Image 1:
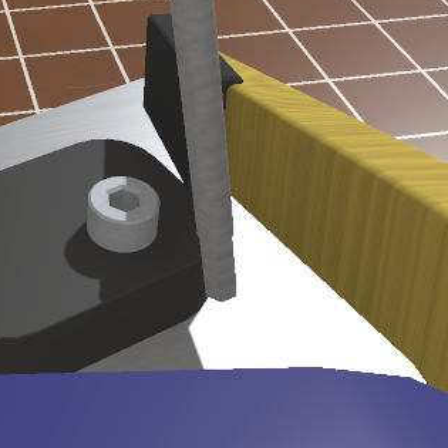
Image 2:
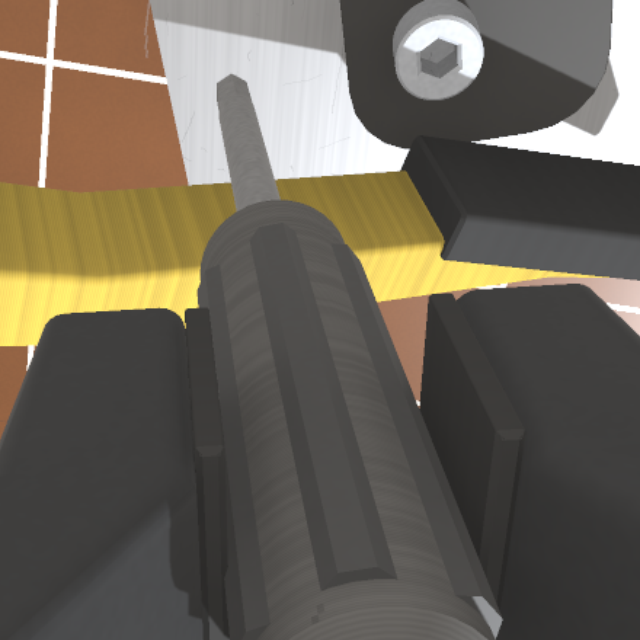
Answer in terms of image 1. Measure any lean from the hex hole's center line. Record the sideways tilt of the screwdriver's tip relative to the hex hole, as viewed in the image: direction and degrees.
Right, 11°

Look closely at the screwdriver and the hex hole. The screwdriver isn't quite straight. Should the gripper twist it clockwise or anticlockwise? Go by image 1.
anticlockwise

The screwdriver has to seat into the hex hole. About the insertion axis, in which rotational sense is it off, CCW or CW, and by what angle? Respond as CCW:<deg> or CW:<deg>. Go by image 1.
CW:9

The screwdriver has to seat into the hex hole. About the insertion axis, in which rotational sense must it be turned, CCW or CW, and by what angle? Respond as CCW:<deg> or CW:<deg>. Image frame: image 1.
CCW:9

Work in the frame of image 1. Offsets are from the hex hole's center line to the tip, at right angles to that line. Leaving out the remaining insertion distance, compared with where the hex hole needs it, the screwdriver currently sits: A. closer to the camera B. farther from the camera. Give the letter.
A

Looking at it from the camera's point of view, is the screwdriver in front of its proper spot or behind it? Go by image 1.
front

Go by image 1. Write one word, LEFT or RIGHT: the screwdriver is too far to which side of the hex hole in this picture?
RIGHT

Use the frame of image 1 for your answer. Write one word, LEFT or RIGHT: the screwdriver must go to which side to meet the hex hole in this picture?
LEFT

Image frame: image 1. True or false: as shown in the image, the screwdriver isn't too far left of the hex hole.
True
